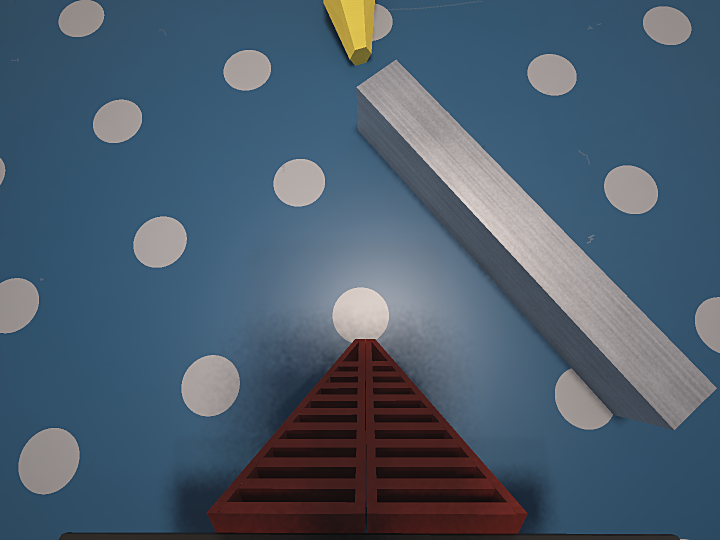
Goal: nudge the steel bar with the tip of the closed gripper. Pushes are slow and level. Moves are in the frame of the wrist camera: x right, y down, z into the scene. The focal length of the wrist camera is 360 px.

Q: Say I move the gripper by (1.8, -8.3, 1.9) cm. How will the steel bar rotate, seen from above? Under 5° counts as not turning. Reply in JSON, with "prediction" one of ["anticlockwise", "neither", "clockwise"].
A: {"prediction": "clockwise"}
